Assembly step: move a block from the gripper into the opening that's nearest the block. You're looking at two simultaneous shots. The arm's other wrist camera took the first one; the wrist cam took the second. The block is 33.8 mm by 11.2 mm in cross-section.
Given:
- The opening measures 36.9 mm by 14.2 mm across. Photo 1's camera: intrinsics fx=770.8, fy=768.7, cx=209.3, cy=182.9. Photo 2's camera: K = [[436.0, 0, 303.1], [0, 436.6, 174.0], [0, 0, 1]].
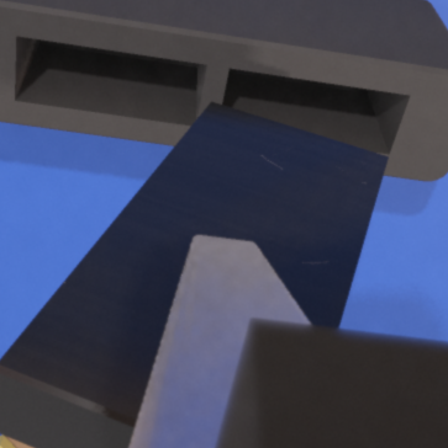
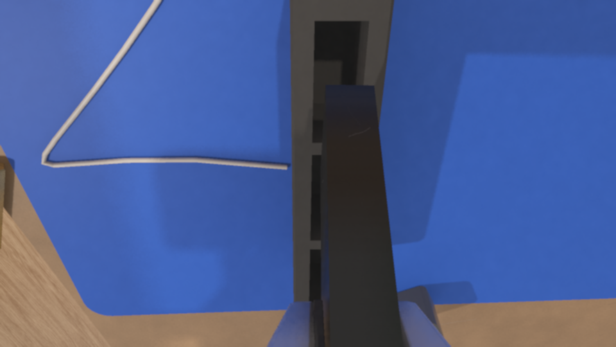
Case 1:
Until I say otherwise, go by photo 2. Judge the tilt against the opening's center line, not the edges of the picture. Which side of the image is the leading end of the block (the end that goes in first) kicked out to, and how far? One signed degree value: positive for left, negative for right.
-4.9°
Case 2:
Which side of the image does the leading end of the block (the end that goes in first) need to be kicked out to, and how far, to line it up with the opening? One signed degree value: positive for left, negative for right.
4.9°
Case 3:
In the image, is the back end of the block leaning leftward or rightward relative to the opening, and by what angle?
Leftward, 4.9°
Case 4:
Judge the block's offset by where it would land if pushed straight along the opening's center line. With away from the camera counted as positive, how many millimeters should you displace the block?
-5.5 mm
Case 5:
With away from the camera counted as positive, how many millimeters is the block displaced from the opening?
5.5 mm
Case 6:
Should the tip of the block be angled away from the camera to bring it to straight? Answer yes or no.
yes
